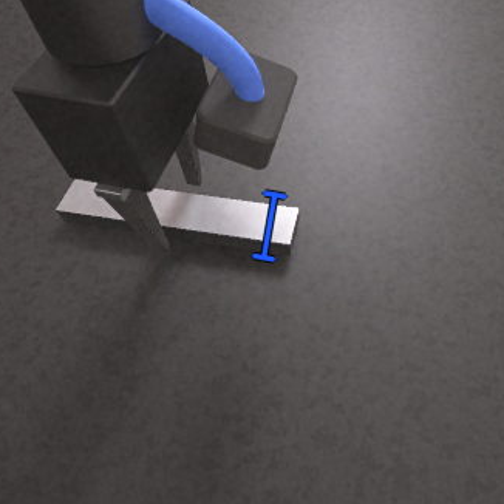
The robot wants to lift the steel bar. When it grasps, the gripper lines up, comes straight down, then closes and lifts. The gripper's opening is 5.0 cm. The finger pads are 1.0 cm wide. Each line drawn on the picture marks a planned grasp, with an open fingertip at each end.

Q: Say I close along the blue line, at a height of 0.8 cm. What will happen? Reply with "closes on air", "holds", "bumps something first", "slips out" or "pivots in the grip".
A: pivots in the grip
